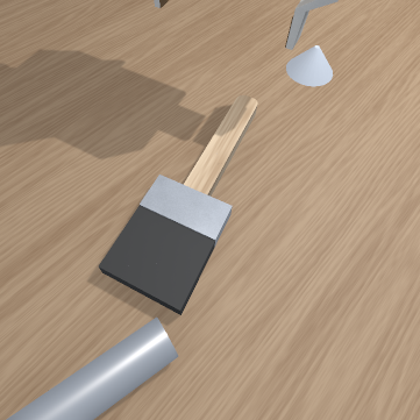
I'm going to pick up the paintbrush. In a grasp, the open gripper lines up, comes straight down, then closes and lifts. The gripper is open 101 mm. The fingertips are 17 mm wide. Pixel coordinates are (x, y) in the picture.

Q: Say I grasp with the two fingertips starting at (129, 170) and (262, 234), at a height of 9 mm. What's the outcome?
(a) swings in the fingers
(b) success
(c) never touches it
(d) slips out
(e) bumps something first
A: b
